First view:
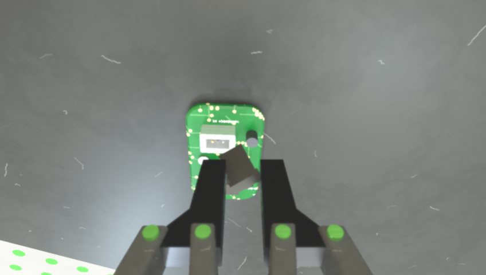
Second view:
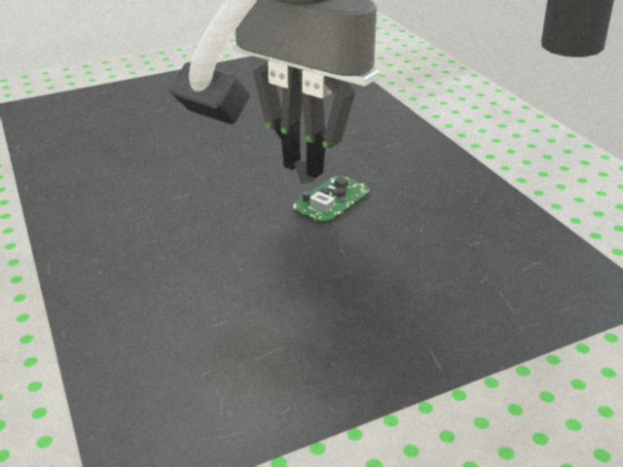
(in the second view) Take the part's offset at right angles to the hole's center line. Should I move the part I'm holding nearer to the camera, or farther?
I should move it farther.
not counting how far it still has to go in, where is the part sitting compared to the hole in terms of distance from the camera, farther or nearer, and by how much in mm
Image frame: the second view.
nearer, 2.8 mm
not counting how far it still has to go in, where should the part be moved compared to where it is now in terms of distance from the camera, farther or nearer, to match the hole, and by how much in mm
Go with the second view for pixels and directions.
farther, 2.8 mm
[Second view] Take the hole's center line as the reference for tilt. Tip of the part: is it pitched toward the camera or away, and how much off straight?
Toward, 17°
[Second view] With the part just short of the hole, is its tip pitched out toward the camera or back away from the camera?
Out toward the camera
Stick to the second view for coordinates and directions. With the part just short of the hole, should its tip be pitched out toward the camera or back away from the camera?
Back away from the camera
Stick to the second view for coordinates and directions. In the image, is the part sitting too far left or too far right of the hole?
Left
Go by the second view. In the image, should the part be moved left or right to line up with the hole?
Right
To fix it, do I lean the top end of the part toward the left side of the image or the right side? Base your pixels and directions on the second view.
Right side
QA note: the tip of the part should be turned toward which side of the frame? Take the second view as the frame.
Left
